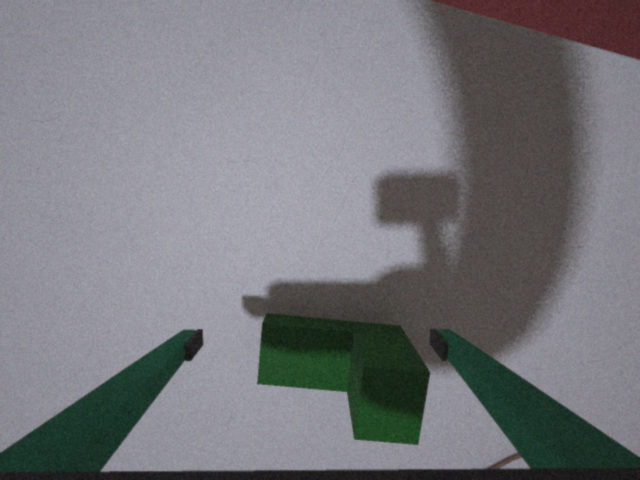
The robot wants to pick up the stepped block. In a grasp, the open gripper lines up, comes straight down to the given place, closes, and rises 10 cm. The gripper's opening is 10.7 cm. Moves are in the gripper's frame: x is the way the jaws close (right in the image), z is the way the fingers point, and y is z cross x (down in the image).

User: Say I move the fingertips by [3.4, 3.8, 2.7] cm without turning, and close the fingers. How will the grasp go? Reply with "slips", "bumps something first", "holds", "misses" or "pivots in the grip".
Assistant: holds
